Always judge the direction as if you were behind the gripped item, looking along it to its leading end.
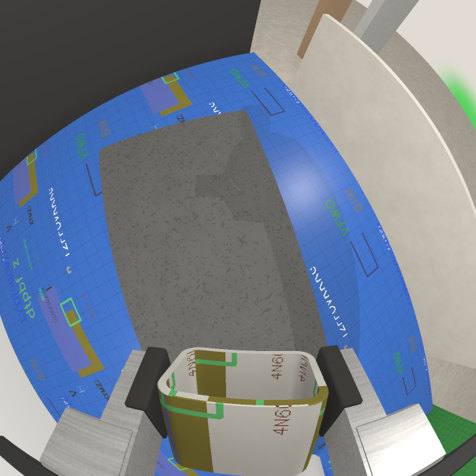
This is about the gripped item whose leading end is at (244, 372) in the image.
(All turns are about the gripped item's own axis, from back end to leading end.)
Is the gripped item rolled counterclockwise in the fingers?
yes
